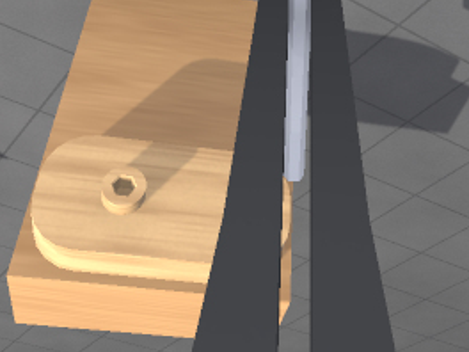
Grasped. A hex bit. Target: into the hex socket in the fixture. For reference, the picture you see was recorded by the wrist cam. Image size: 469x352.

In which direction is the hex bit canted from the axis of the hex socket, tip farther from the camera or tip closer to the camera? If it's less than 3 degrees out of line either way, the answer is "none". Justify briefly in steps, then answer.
If it were straight, the hex bit would be seen about 32° from end-on
It's seen about 45° from end-on
Its back end leans 45 - 32 = 13° farther from the camera, so its tip points closer to the camera
Answer: closer
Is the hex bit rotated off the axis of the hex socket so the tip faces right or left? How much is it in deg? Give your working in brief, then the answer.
Tip at (293, 176)
30 mm back along its center line: (298, 33)
If it were straight, that would be at (333, 69)
The difference has a component of 36.6 px left
At about 6.63 px/mm, that's 36.6 / 6.63 = 5.5 mm
Its back end leans asin(5.5 / 30) = 11° that way, so its tip points right
Answer: right, 11 degrees
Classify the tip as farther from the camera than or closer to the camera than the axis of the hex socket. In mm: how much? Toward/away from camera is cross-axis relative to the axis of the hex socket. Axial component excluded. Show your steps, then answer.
Tip at (293, 176), hex socket at (124, 185)
Gap along the axis ≈ 15.0 mm
Pushed straight in, it lands at (278, 217)
Its miss has a component of 3.1 px closer to the camera
Scale that way ≈ 4.92 px/mm
Offset = 3.1 / 4.92 = 0.6 mm
Answer: closer, 0.6 mm
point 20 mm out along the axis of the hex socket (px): (127, 124)
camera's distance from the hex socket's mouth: 14.4 cm
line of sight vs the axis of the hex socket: 29 degrees
